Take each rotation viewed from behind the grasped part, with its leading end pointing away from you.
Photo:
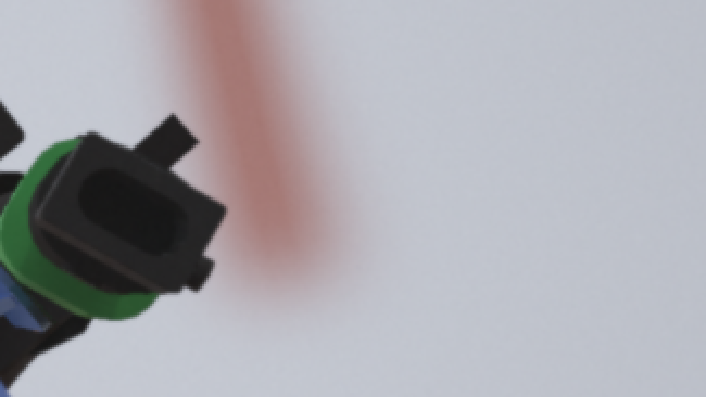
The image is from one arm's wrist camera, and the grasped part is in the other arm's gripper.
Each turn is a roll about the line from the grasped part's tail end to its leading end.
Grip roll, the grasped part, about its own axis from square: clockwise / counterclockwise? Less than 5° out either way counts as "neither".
clockwise
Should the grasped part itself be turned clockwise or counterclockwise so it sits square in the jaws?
counterclockwise
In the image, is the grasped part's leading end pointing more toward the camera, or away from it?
toward
